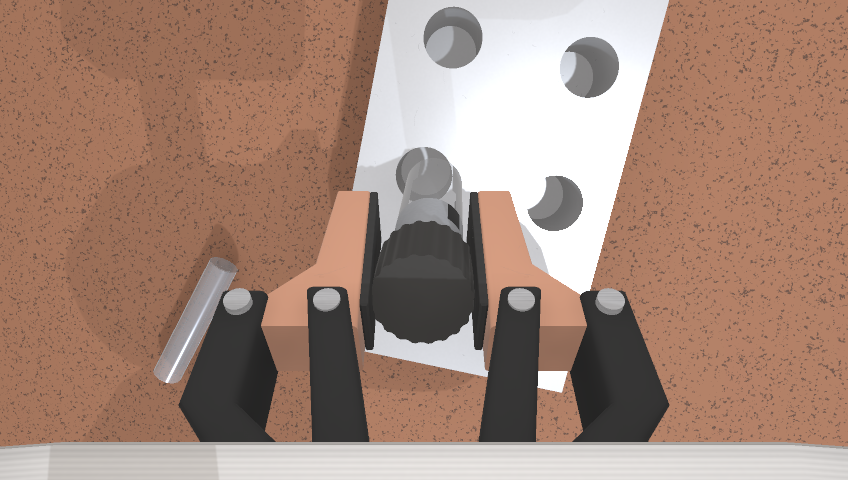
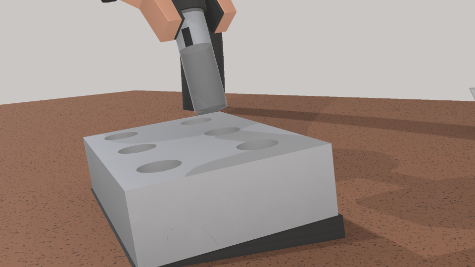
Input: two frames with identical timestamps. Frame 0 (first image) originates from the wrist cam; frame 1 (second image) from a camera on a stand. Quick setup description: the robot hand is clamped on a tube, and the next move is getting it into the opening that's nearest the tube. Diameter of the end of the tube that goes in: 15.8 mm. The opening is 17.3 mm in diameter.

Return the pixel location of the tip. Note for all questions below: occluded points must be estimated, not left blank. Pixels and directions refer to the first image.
x=434, y=183
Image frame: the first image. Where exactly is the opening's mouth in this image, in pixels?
x=423, y=175
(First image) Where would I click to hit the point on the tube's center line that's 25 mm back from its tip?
x=430, y=219
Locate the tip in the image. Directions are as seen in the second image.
x=211, y=110
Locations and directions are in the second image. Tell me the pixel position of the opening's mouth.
x=222, y=131
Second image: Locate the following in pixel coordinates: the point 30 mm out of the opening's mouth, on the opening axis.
x=213, y=68
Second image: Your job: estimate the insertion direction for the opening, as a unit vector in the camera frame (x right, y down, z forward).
[0.13, 0.97, 0.20]
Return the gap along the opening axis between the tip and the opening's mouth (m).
0.0103 m
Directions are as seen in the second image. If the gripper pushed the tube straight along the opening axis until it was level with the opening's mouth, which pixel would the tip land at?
x=214, y=132
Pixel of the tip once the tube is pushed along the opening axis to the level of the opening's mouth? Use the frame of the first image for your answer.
x=434, y=180
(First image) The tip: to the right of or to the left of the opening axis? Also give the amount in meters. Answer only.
right, 0.0032 m
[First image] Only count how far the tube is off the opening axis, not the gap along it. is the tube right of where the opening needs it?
yes
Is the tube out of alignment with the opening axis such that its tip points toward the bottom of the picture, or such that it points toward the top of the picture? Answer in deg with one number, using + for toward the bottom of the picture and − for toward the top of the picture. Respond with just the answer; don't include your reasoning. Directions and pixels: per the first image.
-16
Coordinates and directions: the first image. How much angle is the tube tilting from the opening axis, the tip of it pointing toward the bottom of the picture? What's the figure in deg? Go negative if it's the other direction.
-16
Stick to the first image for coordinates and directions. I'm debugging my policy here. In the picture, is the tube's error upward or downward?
Downward
